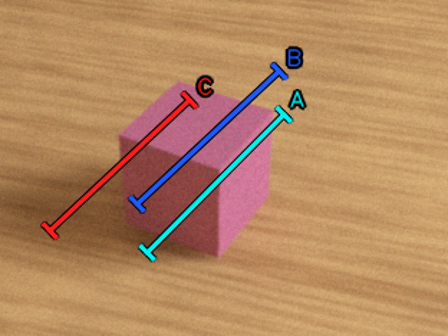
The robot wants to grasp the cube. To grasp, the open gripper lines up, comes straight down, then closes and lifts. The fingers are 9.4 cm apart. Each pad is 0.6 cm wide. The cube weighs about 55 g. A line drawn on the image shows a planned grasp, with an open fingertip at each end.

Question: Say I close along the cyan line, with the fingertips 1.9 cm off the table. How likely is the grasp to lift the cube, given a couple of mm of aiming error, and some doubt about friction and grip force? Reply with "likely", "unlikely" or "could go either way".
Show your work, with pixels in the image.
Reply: Open fingertips: [147, 252] and [283, 114]
Way in: clear.
The fingers overlap it by 2.0 cm from their tips.
Width at the pads: 3.9 cm
Once gripped, the pads press on it head-on.
Weight: about 55 g
Center of mass: [197, 167], 1.0 cm horizontally from the middle of where it's gripped
The pads can hold that.
Answer: likely
